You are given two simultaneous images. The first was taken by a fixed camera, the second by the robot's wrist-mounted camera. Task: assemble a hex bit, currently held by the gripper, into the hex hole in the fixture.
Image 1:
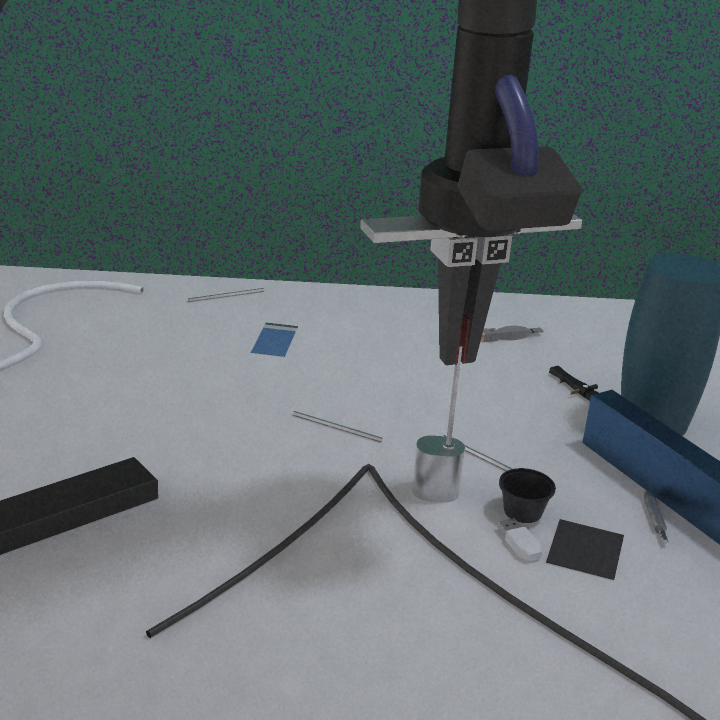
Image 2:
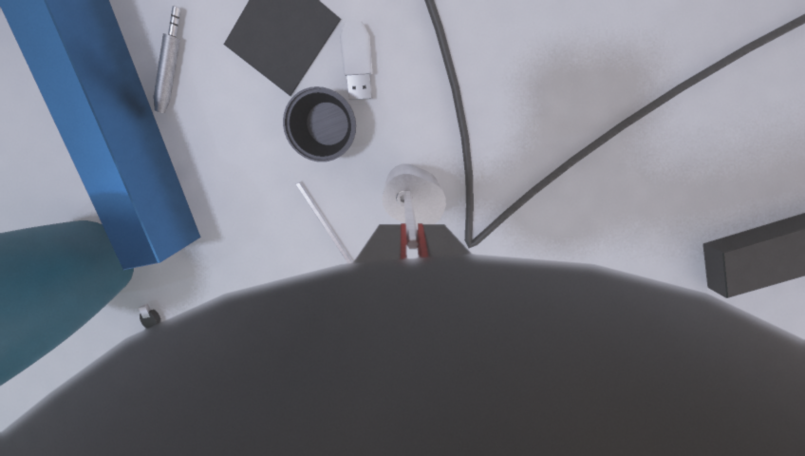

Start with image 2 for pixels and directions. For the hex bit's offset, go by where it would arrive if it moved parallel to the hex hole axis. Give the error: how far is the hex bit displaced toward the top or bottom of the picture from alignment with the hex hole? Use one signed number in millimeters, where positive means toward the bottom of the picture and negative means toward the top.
-2.6 mm

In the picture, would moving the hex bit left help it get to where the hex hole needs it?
Yes

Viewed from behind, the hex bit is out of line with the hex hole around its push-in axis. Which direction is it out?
Counterclockwise
